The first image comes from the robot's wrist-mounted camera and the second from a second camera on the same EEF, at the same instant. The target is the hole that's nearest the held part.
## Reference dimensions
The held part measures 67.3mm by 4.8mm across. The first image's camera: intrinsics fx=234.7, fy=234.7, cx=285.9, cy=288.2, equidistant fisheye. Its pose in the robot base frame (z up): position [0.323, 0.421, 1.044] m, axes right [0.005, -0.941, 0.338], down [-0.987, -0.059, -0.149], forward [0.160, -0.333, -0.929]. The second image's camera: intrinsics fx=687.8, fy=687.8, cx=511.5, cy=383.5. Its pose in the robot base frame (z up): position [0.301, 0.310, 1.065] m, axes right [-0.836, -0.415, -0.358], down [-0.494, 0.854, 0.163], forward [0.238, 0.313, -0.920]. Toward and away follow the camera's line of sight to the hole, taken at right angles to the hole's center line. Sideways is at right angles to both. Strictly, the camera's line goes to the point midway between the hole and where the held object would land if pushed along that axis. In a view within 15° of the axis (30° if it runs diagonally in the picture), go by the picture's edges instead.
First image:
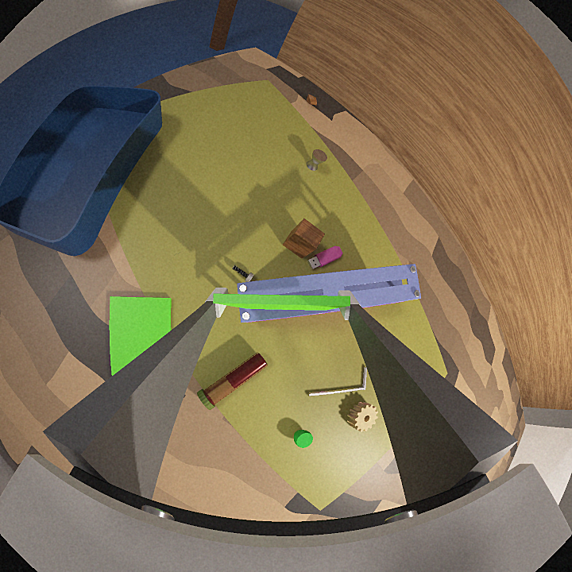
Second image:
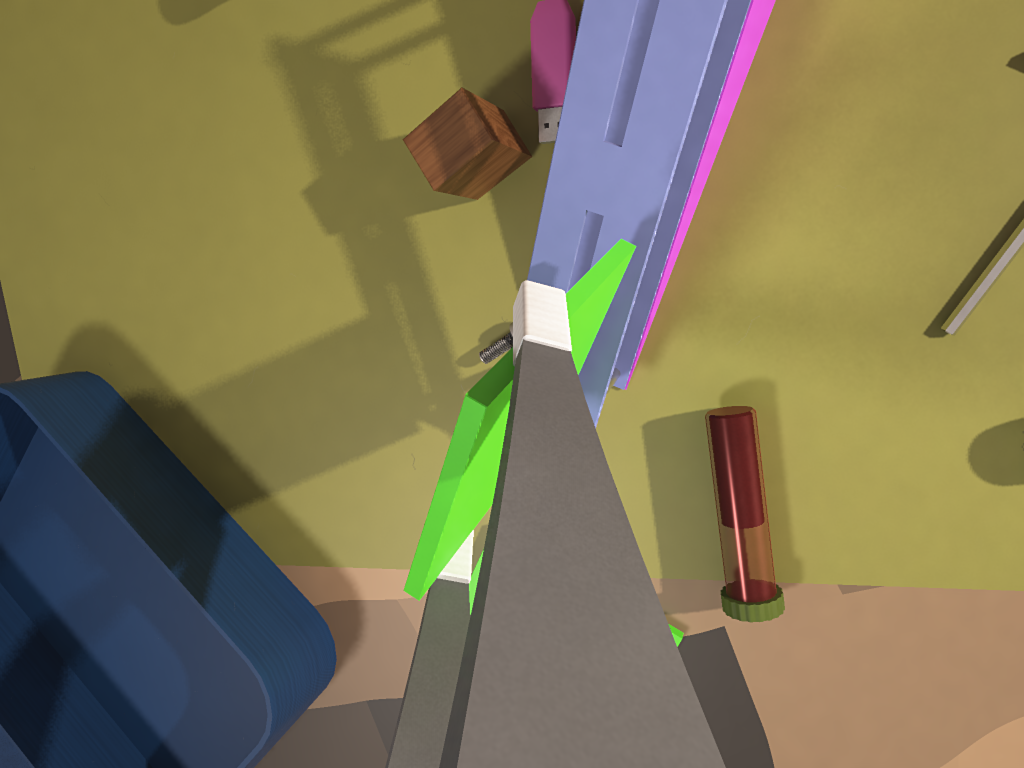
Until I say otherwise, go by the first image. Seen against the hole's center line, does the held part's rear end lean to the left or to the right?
left
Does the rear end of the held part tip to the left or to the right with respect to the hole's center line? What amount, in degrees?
left, 3°
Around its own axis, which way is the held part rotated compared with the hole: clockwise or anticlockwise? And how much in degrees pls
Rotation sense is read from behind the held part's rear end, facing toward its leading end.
clockwise, 8°
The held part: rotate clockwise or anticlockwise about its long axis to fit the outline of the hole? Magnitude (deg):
anticlockwise, 8°
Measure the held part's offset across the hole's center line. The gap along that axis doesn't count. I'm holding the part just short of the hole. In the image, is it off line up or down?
down
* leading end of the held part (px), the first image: (286, 306)
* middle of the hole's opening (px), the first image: (285, 296)
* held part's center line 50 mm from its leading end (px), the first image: (283, 303)
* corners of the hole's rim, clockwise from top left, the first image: (247, 297), (322, 288), (323, 295), (247, 303)
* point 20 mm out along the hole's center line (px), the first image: (285, 294)
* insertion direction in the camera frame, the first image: [-0.02, 0.12, 0.99]
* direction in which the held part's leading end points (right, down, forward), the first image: [0.03, 0.12, 0.99]
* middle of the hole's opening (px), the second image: (570, 312)
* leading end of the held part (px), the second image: (588, 334)
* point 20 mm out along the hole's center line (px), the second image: (545, 337)
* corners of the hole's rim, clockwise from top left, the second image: (586, 209), (603, 215), (556, 399), (541, 393)
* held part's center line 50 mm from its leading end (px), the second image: (517, 418)
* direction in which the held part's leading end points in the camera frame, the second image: [0.45, -0.49, 0.75]
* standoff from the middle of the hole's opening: 8 mm
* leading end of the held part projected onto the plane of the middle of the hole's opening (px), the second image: (596, 325)
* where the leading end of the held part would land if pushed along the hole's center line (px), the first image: (286, 307)
